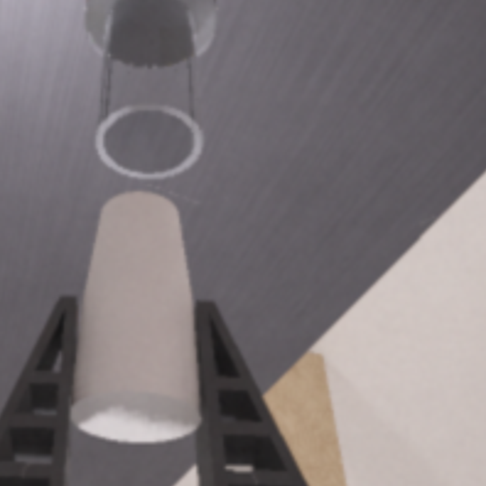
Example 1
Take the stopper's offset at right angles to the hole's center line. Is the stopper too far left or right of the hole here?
left
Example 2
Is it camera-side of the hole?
No.
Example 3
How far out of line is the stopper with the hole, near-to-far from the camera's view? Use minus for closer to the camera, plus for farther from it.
+2 mm
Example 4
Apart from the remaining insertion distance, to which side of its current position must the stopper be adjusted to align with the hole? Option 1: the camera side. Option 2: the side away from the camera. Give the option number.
1
